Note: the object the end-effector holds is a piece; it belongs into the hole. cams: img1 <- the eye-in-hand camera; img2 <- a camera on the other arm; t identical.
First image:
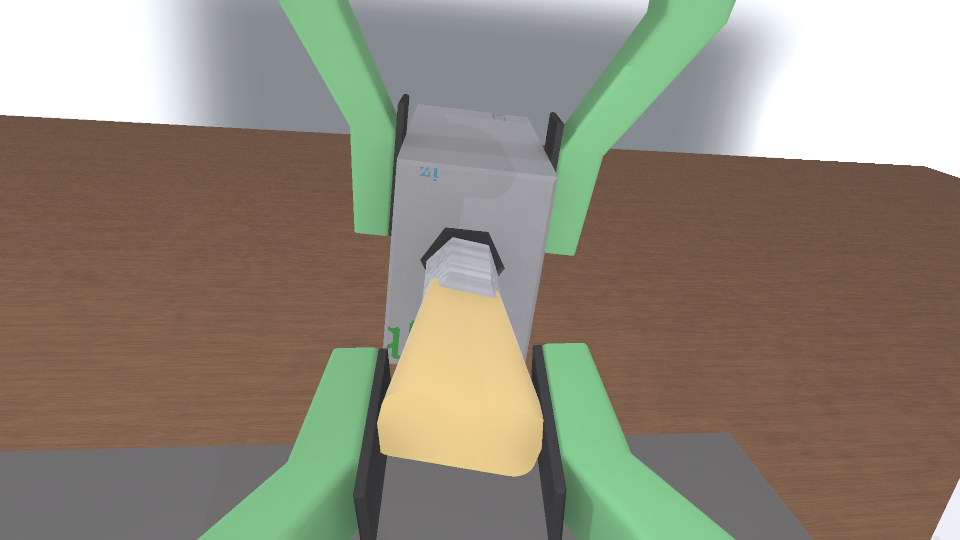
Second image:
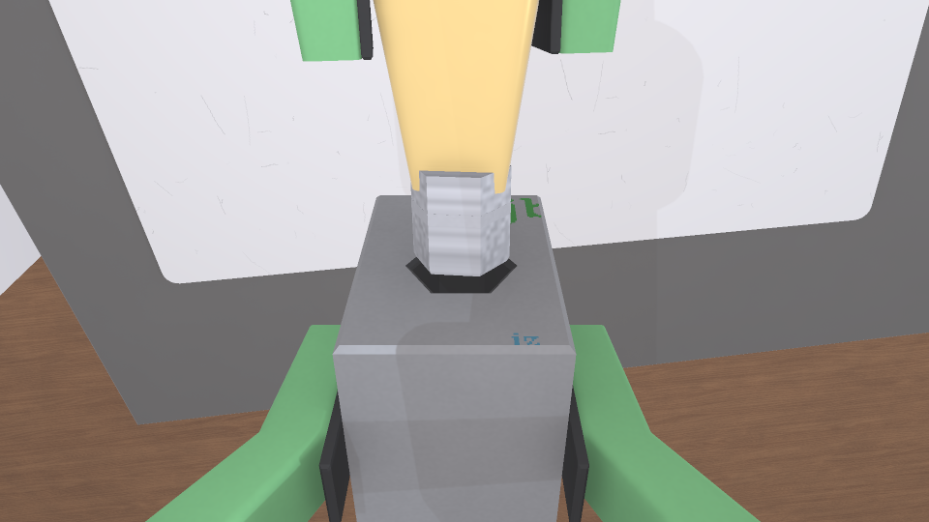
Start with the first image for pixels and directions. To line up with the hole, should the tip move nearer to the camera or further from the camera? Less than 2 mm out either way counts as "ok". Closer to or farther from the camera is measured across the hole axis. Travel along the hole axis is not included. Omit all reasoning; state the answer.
ok
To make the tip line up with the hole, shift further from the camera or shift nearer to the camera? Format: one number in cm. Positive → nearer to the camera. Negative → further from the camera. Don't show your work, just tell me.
0.00
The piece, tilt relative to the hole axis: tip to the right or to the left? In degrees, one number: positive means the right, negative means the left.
0
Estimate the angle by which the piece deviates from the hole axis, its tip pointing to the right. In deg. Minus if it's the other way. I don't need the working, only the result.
0
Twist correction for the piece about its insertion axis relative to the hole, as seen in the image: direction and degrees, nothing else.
counterclockwise 8°
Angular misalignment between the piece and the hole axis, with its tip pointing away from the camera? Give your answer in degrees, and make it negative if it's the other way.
-8
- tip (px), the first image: x=462, y=266
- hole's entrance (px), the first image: x=462, y=264
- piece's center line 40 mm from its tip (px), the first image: x=461, y=411
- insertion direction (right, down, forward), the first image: [-0.03, -0.40, 0.92]
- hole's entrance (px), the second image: x=461, y=265
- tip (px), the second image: x=461, y=258
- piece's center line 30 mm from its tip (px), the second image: x=458, y=47
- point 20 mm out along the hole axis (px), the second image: x=460, y=139
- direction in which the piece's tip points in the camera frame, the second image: [0.01, 0.92, 0.40]
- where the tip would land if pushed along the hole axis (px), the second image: x=461, y=265
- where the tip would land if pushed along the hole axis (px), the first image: x=462, y=264
